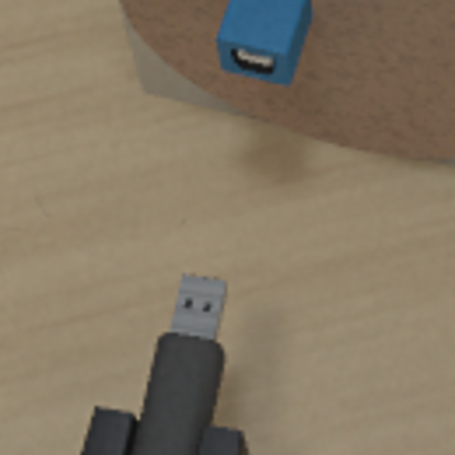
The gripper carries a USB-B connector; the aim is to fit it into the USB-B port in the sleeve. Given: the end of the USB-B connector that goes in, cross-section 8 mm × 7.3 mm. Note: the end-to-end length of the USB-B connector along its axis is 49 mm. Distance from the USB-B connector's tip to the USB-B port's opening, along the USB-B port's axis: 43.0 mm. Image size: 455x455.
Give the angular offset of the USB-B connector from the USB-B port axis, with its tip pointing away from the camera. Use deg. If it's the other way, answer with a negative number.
+1

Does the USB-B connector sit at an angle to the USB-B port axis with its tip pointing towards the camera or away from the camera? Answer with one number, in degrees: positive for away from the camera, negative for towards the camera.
+1

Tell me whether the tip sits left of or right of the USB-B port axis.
right

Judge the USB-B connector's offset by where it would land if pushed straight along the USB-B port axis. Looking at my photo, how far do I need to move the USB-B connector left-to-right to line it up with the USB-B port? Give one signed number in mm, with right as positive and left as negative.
-4 mm

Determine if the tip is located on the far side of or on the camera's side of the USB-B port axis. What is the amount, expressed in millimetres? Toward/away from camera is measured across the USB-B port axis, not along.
far side, 3 mm

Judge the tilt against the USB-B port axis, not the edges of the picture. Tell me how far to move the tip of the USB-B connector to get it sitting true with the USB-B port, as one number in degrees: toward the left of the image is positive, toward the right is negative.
-5°

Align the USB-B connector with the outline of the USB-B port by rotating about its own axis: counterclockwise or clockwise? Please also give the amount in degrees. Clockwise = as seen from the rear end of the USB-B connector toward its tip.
Unclear from this view: somewhere between 24° clockwise and 13° counterclockwise. A closer look or another angle would help.
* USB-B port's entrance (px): (253, 63)
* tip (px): (206, 283)
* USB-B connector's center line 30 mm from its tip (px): (171, 440)
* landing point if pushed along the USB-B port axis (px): (273, 77)
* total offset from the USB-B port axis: 5 mm
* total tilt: 5°
